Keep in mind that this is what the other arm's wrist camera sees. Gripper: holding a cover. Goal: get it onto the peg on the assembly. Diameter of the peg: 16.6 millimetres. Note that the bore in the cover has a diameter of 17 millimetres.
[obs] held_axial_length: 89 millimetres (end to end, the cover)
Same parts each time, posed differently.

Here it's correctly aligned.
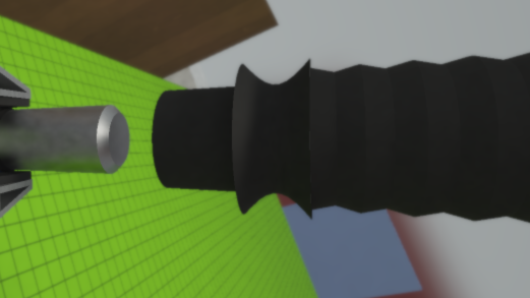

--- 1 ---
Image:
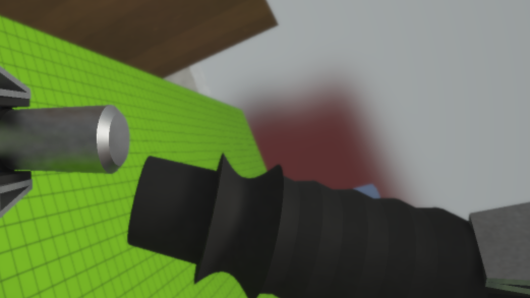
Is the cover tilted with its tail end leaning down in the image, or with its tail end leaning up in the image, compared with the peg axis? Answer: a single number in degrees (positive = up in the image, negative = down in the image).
-11.5

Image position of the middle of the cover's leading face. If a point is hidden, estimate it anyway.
(138, 199)

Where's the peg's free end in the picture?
(119, 139)

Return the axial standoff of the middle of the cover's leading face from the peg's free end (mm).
3.4

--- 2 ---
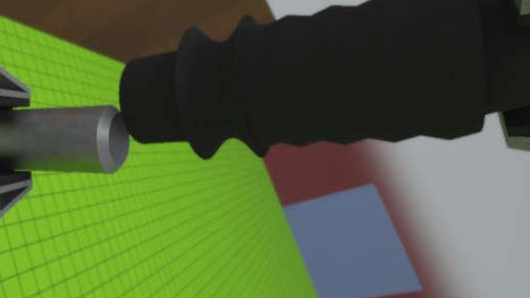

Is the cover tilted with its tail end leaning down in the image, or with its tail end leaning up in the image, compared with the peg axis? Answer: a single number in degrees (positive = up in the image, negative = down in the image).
3.8

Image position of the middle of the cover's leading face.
(140, 101)

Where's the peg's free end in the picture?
(119, 139)

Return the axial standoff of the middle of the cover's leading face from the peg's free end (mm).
1.7

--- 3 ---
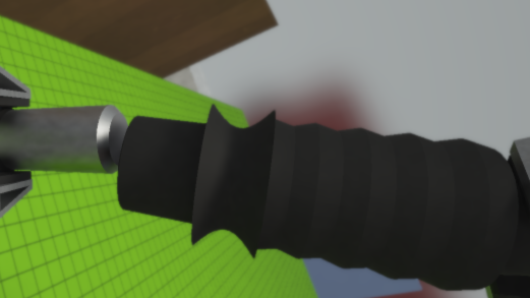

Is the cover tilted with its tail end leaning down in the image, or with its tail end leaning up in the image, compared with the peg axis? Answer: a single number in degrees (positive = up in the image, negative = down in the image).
-7.7

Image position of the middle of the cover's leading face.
(130, 162)

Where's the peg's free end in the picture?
(119, 139)

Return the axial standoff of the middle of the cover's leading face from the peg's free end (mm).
3.5

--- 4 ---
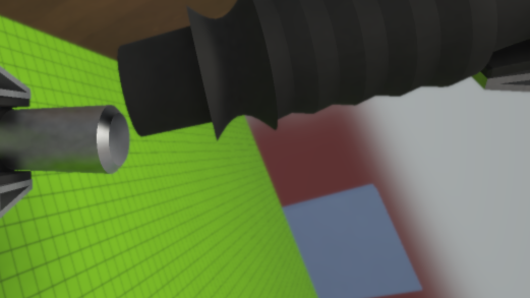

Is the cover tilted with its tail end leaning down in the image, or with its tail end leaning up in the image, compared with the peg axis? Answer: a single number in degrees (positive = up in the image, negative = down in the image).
10.9

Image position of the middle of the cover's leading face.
(130, 91)

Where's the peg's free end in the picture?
(119, 139)

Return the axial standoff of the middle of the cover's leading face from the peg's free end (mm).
3.0

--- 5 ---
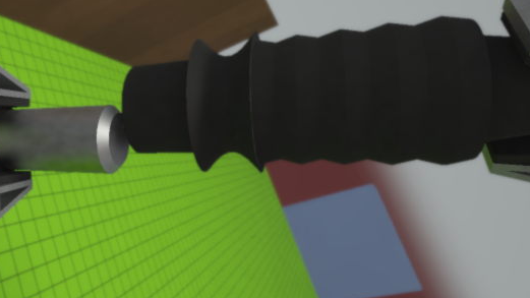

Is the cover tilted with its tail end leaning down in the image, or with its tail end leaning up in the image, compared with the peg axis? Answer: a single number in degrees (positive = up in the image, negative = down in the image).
1.2

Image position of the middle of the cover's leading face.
(138, 109)

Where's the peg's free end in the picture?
(119, 139)

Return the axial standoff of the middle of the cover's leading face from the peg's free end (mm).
1.8

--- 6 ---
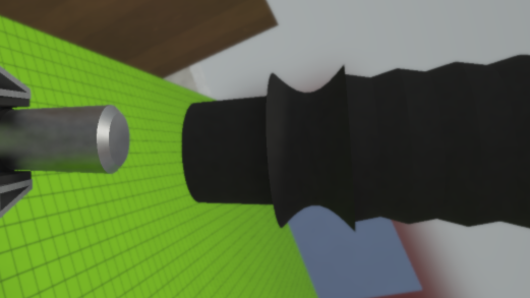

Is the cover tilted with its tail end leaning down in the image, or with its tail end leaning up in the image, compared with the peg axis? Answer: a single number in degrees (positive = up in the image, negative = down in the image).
2.7

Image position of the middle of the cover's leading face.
(196, 152)

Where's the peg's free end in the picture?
(119, 139)

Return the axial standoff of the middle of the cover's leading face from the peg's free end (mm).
17.8

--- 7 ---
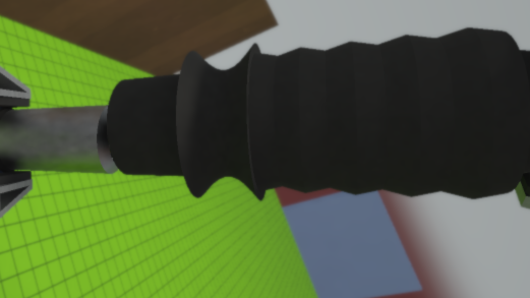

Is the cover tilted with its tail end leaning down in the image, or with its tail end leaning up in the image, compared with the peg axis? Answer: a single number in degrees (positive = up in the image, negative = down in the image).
1.1

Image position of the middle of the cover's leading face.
(127, 127)

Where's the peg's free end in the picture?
(119, 139)

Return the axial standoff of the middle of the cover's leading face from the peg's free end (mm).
2.9
